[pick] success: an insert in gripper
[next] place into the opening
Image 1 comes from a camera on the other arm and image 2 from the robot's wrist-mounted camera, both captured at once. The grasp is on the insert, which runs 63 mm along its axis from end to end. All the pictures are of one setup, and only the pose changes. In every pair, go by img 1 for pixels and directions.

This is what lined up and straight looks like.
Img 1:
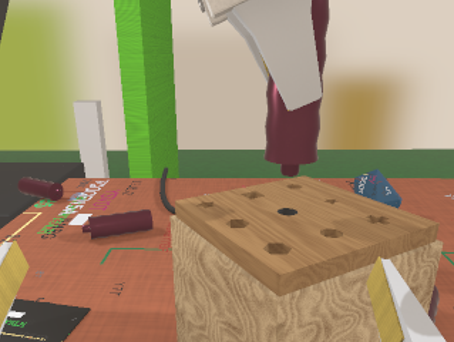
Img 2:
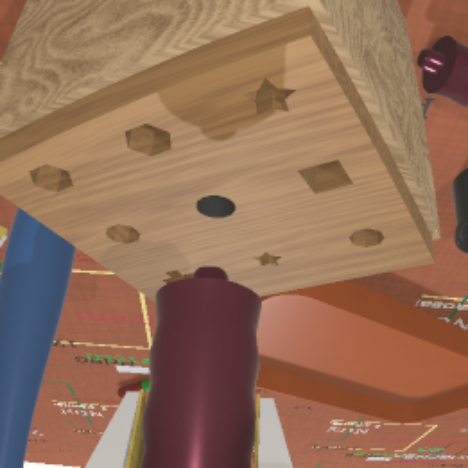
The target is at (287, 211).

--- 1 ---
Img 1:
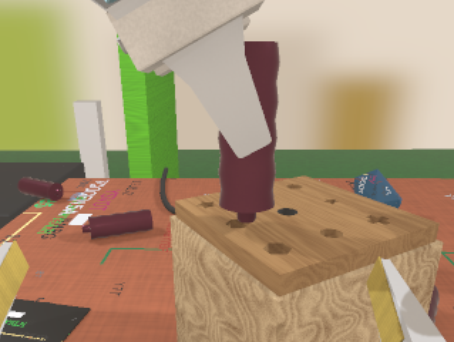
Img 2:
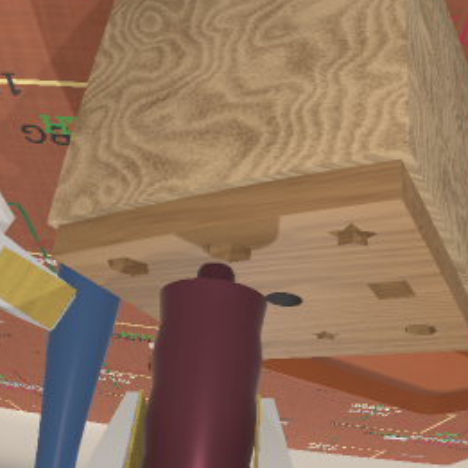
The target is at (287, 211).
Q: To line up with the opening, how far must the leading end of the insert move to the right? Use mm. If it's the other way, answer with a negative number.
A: 16

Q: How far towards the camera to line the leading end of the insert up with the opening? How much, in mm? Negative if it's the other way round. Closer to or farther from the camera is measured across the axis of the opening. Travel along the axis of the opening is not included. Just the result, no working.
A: -17

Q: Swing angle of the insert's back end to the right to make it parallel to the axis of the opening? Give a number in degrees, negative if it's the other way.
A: 0

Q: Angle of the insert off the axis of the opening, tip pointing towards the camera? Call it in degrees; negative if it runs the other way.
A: 2

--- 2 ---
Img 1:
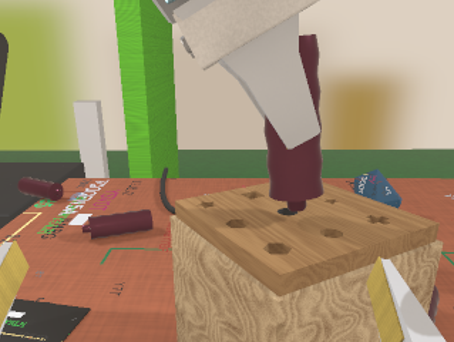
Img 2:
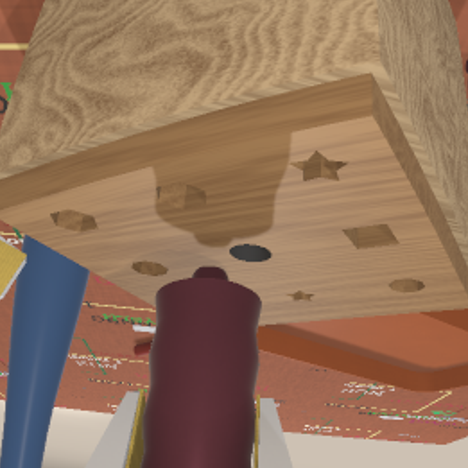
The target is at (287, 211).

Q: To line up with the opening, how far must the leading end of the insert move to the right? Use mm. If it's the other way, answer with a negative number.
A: -4

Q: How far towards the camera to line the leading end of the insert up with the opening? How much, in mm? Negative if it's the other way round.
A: -7

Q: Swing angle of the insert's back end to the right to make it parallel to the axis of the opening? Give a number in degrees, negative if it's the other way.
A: 6

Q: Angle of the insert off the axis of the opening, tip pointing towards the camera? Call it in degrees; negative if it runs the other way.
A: 1

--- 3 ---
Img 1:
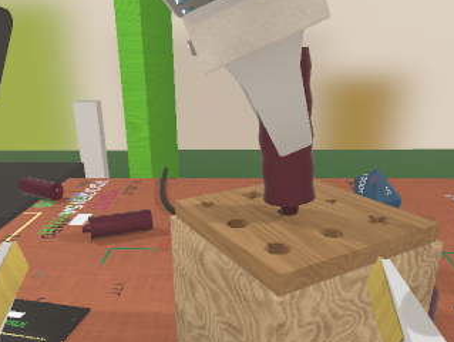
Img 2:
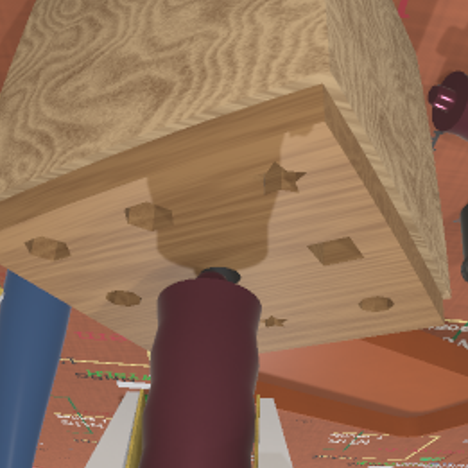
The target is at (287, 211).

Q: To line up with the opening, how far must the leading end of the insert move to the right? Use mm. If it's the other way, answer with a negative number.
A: -1

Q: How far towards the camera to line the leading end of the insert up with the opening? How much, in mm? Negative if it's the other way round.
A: -2

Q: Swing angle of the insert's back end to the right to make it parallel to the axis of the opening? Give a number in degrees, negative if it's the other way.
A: 6

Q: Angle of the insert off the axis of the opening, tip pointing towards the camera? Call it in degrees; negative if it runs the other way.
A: -1

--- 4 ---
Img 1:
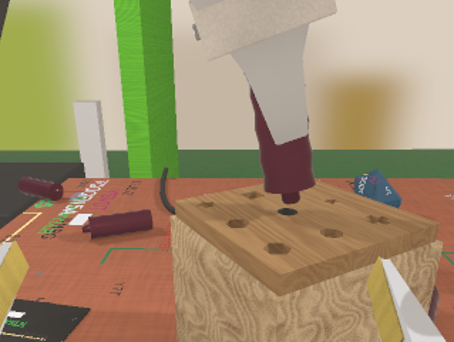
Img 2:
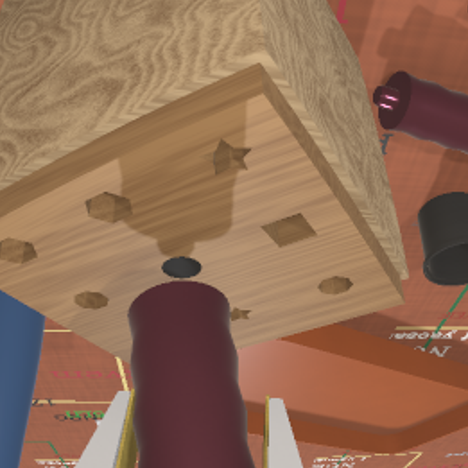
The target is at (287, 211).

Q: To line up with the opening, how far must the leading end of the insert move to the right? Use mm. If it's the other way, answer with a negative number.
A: -1

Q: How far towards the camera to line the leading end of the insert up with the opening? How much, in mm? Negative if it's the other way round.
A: -1

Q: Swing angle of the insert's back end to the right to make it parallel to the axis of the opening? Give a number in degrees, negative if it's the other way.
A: 10

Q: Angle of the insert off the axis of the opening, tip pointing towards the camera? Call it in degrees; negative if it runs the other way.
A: 4
